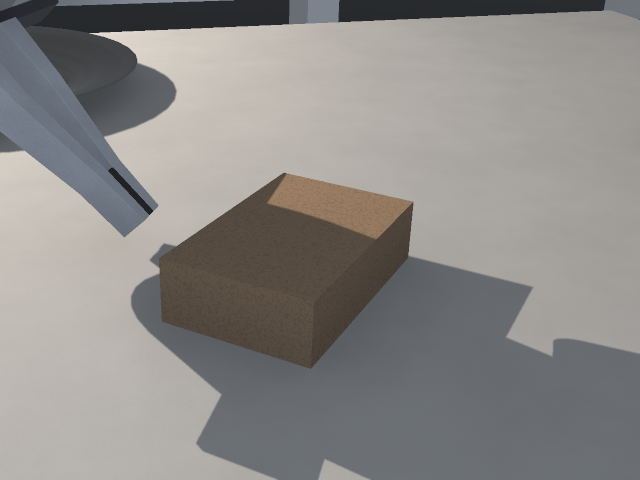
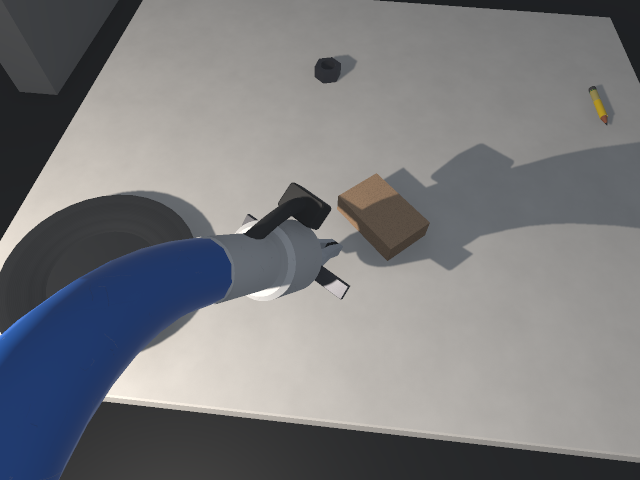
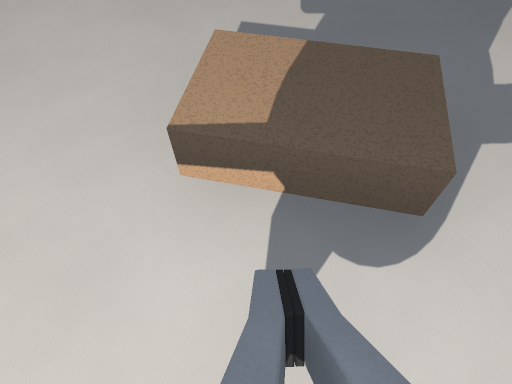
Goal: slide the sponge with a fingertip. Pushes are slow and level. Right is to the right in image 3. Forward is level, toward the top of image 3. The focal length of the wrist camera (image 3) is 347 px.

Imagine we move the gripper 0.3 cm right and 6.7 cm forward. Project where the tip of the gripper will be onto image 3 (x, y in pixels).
(283, 132)

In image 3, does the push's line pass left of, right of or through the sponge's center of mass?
Left of it

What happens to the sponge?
It slides, and turns clockwise by about 5° (seen from above).

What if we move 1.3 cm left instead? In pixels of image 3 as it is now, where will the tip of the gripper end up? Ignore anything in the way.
(241, 291)

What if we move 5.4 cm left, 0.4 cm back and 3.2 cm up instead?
(55, 262)

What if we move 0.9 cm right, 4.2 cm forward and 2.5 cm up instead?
(311, 134)

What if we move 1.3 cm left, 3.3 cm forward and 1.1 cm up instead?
(242, 182)

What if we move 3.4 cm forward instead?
(279, 198)

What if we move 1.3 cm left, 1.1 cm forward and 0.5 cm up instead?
(241, 250)
